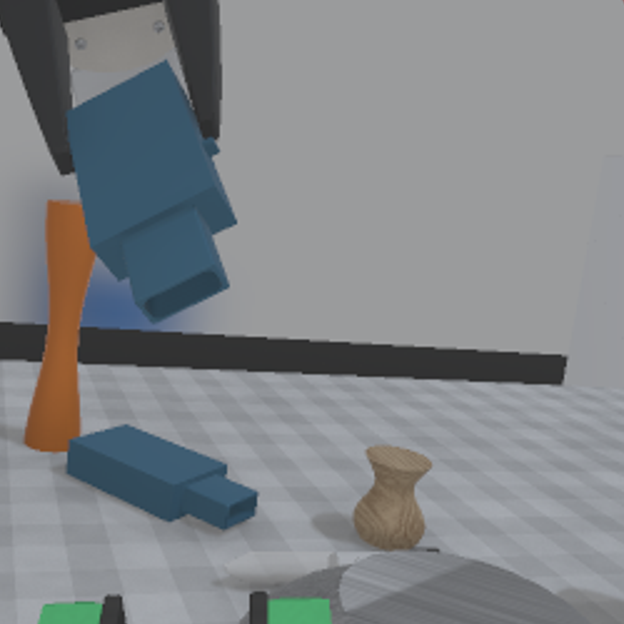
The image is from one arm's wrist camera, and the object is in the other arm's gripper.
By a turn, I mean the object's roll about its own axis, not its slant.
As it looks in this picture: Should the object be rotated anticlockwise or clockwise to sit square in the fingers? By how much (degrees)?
15 degrees clockwise
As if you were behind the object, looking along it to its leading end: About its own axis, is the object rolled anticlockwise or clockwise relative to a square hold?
Clockwise
